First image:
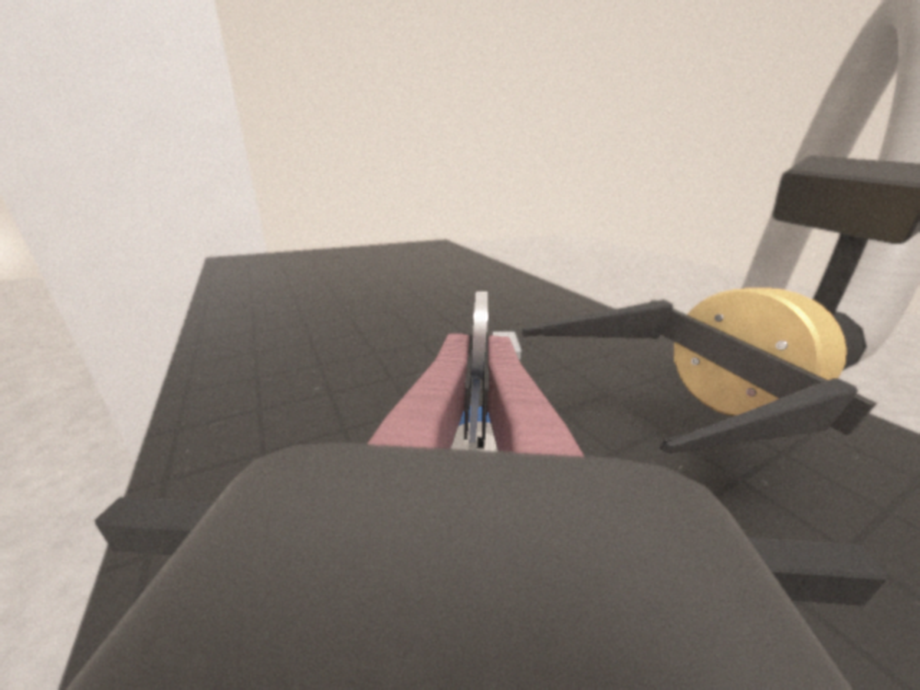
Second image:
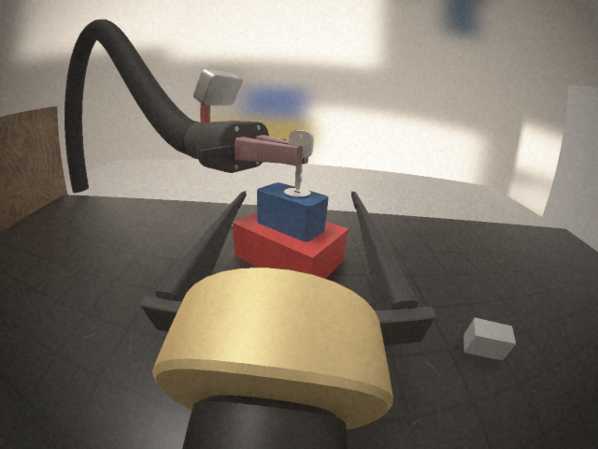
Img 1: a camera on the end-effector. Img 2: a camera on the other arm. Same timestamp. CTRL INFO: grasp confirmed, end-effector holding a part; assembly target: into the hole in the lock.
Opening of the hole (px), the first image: (480, 442)
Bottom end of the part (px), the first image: (472, 442)
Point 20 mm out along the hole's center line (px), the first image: (483, 400)
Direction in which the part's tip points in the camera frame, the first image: [-0.04, 0.89, 0.45]
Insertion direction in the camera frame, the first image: [-0.02, 0.89, 0.45]
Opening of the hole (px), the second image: (297, 191)
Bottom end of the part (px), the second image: (298, 189)
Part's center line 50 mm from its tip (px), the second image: (301, 139)
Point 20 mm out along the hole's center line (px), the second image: (298, 172)
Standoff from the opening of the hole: 1.0 mm
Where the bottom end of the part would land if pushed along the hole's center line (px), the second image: (297, 190)
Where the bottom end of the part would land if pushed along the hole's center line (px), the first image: (472, 445)
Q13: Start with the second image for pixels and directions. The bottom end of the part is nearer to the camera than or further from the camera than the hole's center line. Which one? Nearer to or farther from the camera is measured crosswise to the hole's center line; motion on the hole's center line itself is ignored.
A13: Further
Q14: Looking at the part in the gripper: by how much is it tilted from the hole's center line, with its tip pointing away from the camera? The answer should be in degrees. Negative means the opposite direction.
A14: 0.6
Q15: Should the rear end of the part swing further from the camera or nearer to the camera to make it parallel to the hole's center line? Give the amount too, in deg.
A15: Further, 0.6°
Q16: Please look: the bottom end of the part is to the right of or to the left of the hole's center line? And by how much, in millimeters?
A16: Right, 0.5 mm
